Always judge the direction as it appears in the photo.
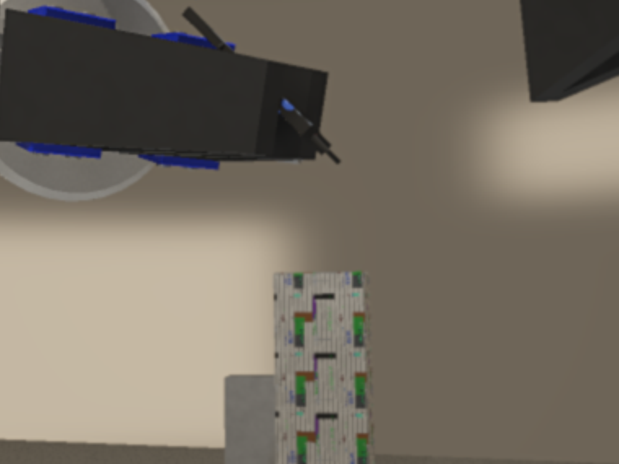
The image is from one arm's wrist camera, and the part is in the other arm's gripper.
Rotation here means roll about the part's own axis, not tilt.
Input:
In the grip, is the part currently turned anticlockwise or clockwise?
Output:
Clockwise

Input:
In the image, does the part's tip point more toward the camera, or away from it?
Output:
Toward
